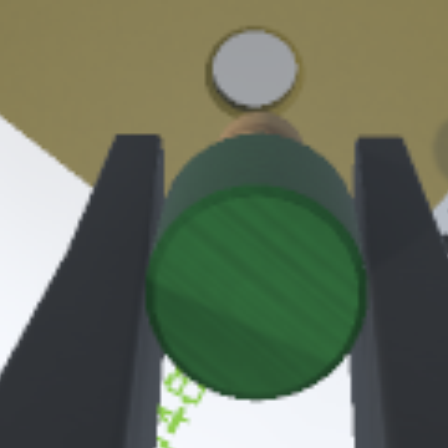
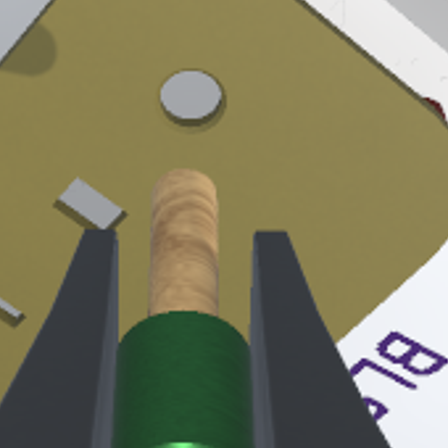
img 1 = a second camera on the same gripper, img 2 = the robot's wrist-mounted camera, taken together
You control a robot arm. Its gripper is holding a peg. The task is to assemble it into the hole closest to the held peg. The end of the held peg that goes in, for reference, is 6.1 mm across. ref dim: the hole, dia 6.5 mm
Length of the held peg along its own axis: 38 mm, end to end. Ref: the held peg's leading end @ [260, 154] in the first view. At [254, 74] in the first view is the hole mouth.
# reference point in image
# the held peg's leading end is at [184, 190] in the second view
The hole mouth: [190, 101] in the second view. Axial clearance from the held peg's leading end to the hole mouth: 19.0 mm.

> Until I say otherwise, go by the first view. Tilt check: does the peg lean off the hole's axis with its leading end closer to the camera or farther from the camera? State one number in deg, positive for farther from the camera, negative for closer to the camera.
8
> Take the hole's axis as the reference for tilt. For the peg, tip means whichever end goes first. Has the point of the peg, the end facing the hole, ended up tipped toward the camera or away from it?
Away from it
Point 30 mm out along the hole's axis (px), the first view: [250, 209]
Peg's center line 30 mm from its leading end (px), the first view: [257, 257]
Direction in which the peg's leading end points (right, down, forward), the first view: [0.05, -0.25, 0.97]
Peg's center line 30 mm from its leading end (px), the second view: [182, 418]
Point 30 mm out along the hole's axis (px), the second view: [190, 251]
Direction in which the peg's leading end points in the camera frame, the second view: [0.03, -0.68, 0.73]
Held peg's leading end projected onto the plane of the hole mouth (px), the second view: [185, 101]
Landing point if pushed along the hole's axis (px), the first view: [261, 74]
